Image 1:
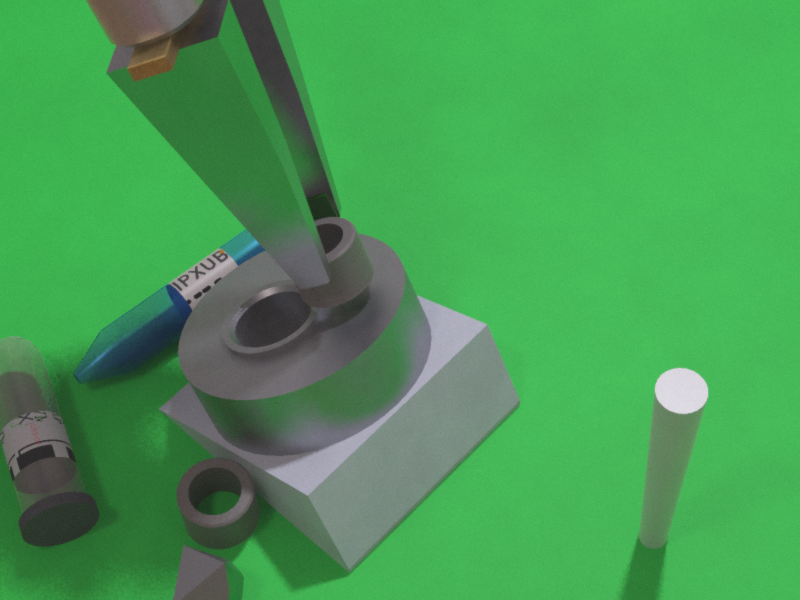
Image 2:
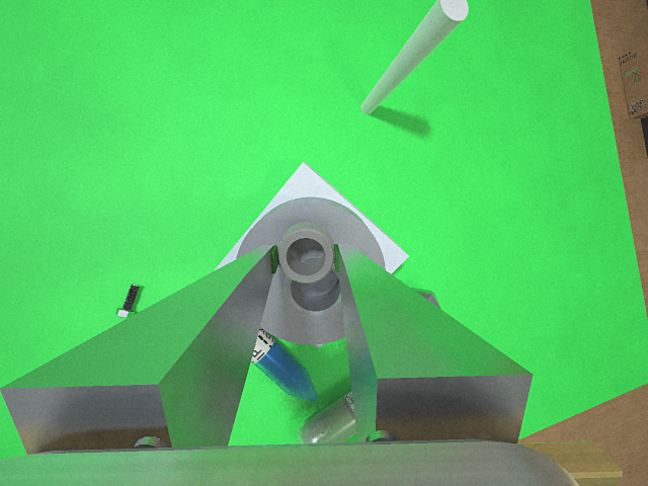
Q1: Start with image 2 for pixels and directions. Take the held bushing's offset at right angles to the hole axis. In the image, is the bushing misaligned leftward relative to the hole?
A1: Yes
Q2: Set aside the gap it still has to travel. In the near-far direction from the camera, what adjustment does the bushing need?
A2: Move it farther from the camera.
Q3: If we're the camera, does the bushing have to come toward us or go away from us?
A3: away from us
